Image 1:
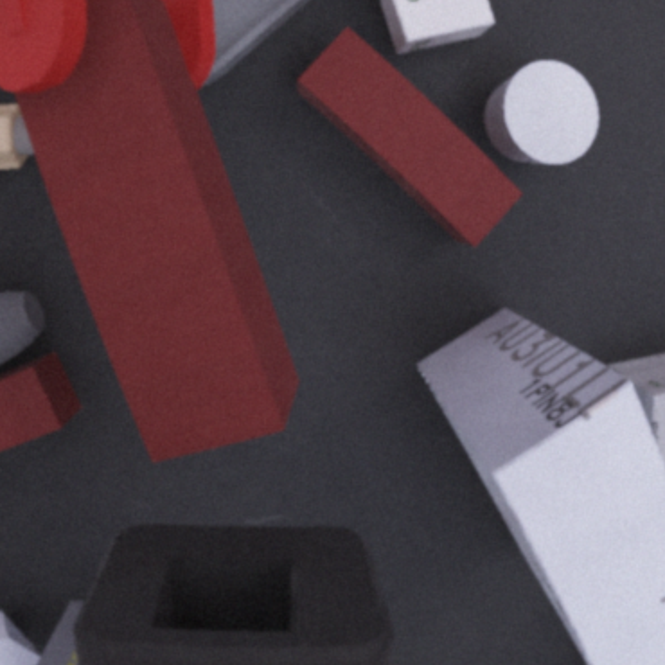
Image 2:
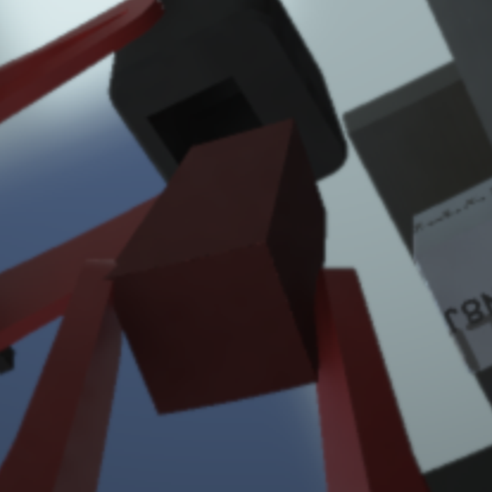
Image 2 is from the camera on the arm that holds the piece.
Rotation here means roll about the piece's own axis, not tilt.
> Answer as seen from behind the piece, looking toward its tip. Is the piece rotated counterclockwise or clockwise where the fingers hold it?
counterclockwise
